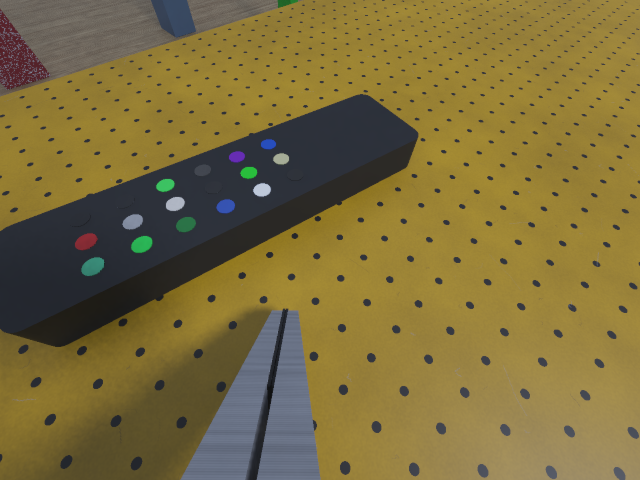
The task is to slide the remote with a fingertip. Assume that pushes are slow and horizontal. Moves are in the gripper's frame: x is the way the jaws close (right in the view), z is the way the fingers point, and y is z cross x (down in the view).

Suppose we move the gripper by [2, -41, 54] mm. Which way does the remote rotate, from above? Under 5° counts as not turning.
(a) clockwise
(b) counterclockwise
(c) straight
b

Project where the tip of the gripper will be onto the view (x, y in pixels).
[300, 180]

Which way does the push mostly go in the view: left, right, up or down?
up

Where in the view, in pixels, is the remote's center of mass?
[244, 191]

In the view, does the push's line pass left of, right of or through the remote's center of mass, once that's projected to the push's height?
Right of it
